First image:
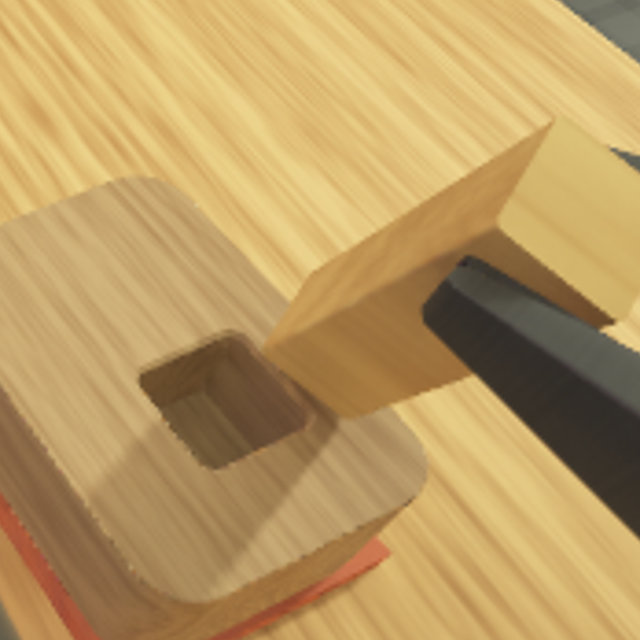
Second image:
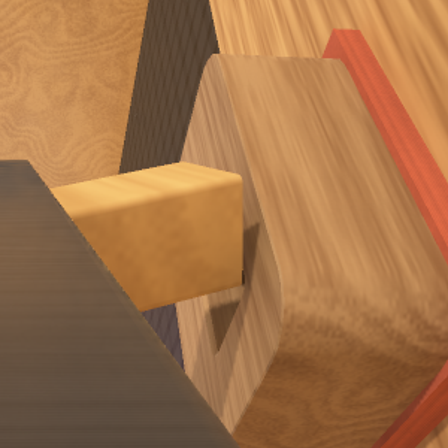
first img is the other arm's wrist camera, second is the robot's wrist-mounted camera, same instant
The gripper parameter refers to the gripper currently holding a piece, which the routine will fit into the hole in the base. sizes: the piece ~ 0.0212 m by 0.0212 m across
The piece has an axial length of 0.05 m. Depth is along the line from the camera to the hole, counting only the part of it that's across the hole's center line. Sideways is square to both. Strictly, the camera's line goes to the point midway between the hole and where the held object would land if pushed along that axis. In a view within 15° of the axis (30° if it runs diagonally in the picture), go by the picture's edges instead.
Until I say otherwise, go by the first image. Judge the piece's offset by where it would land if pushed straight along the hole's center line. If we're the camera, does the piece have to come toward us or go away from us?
toward us
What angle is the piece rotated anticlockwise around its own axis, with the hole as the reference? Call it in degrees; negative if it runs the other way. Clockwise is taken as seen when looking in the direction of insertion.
29
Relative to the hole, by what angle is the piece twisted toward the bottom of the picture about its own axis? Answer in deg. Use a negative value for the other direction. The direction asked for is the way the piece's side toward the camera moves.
29
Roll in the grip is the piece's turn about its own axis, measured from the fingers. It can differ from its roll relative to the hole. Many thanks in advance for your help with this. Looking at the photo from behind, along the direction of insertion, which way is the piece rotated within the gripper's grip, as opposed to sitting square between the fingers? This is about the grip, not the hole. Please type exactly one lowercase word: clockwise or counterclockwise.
counterclockwise
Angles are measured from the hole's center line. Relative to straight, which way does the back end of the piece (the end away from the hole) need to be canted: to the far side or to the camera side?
Far side
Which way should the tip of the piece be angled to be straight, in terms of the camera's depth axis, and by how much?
Toward the camera, 10°
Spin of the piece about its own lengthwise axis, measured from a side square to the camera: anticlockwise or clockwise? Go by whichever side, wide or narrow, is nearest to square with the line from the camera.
Anticlockwise
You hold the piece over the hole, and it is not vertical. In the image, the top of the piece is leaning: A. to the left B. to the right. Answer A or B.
B
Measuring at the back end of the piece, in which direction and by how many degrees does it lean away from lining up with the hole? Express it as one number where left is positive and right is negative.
-20°
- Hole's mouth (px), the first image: (223, 397)
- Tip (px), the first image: (331, 344)
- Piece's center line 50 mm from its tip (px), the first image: (587, 218)
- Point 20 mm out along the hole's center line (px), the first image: (262, 327)
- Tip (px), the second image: (209, 221)
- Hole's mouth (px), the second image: (219, 281)
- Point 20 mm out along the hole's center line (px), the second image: (129, 277)
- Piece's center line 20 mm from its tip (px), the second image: (117, 243)
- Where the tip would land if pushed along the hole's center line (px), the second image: (247, 223)
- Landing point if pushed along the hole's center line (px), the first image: (314, 369)
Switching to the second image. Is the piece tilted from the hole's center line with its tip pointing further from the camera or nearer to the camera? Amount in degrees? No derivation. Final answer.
Further, 17°
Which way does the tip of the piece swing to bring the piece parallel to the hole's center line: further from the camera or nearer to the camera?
Nearer
